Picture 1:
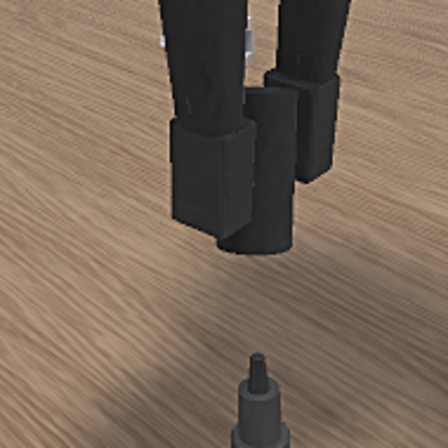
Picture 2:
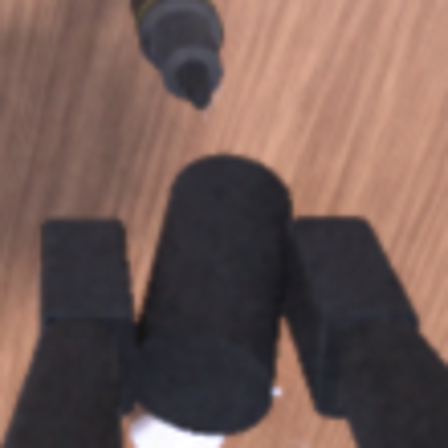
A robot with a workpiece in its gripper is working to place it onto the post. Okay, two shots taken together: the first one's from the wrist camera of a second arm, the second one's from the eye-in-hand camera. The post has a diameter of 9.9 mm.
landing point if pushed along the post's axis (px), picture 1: (257, 356)
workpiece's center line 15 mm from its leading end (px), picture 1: (255, 167)
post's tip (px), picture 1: (257, 356)
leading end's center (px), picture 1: (254, 246)
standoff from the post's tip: 26.0 mm
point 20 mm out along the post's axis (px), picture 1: (254, 274)

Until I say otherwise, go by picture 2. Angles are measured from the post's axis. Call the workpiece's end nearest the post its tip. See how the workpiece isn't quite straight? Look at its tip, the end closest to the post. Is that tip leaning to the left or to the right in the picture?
Right

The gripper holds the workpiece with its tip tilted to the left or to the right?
The tip is tilted to the right.
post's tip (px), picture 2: (200, 100)
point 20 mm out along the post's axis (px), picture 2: (223, 175)
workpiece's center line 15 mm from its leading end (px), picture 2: (215, 288)

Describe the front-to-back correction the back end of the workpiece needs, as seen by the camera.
Leaning toward the camera
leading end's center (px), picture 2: (230, 201)
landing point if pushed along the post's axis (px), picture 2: (199, 100)
